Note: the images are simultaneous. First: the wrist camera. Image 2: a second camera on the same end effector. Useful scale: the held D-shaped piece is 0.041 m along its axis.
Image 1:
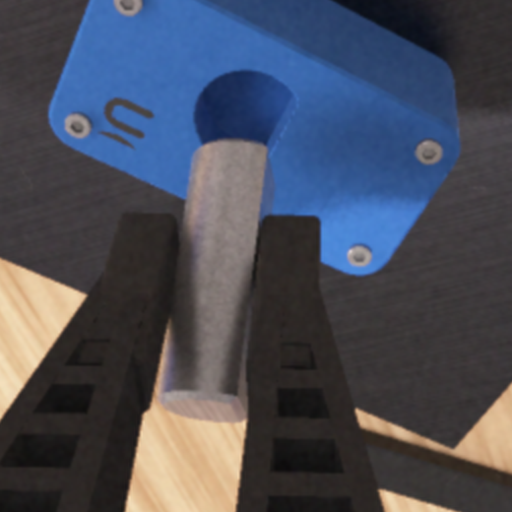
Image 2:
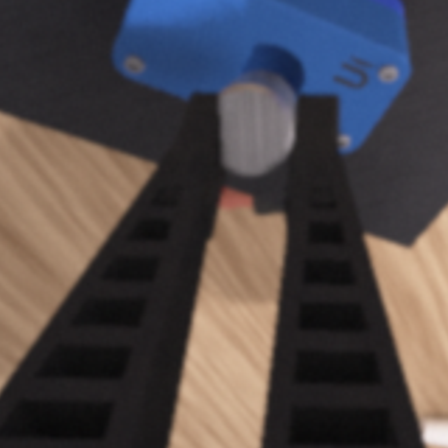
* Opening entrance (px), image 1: (249, 122)
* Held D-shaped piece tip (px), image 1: (243, 159)
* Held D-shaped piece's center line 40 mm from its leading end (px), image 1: (211, 405)
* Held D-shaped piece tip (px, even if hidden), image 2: (260, 105)
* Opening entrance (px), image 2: (265, 76)
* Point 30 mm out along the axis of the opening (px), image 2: (256, 163)
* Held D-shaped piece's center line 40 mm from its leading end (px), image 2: (247, 130)
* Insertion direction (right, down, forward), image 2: [-0.01, -0.70, 0.72]
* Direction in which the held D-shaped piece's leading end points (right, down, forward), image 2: [-0.04, -0.19, 0.98]
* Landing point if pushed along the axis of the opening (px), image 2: (263, 74)
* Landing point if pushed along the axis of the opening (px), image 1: (251, 125)
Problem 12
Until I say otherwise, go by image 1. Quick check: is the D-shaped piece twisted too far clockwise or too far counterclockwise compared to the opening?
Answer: counterclockwise
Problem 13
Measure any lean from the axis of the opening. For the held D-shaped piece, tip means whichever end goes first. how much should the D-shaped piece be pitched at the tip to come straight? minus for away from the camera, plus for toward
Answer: -33°
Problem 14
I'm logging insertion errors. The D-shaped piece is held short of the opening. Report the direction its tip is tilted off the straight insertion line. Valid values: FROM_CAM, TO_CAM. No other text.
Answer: TO_CAM
